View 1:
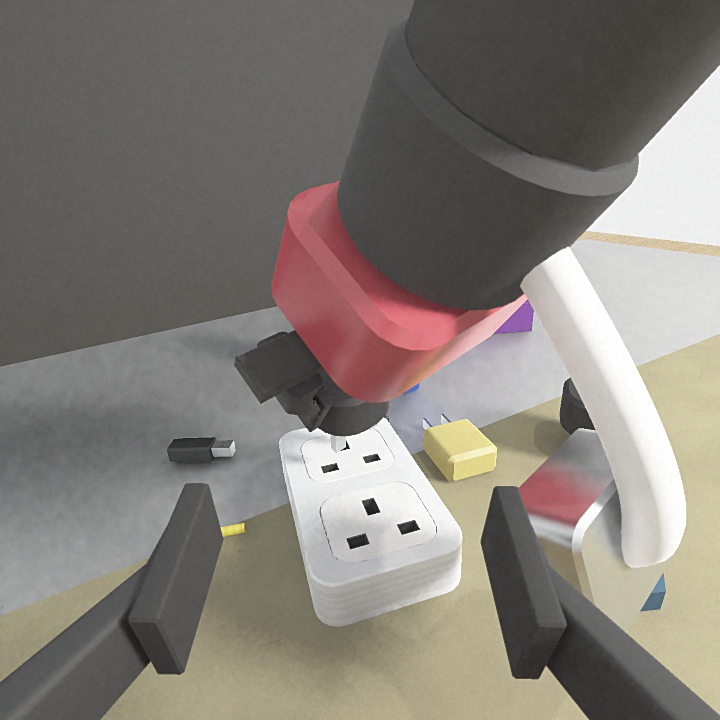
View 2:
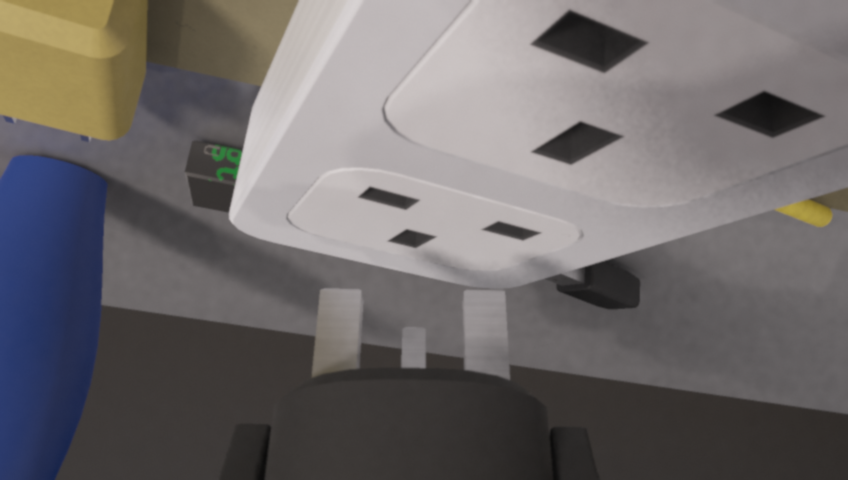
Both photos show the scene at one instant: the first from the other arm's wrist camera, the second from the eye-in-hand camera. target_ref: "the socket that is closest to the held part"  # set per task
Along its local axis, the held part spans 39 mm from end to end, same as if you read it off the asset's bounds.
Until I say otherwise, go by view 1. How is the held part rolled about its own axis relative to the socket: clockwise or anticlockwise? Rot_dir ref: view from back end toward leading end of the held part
anticlockwise
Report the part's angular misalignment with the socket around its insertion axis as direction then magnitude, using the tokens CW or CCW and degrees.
CCW 24.9
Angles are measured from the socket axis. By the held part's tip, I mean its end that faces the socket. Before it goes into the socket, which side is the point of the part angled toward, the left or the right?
It's angled toward the left.
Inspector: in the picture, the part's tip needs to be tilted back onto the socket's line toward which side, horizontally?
Right
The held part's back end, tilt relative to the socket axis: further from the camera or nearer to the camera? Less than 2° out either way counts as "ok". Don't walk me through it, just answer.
nearer
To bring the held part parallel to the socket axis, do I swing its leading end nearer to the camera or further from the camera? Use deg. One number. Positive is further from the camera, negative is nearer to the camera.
-14.4
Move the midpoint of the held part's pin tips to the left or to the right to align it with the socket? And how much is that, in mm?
right, 0.3 mm
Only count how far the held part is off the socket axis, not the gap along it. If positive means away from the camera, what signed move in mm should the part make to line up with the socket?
-1.4 mm
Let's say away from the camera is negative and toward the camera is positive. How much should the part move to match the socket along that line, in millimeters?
+1.4 mm
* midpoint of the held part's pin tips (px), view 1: (343, 426)
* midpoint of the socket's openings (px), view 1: (346, 452)
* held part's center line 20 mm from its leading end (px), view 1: (342, 398)
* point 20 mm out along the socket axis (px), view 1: (343, 420)
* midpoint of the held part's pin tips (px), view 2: (413, 317)
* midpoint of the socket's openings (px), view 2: (428, 229)
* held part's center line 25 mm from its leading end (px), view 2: (410, 472)
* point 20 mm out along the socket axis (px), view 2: (413, 344)
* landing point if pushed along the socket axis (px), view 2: (424, 231)
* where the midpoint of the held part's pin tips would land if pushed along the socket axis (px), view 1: (345, 451)
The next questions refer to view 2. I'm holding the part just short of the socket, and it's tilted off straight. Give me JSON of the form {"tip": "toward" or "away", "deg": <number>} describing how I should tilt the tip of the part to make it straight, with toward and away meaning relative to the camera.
{"tip": "toward", "deg": 13.5}
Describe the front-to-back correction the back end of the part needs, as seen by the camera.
Leaning away from the camera
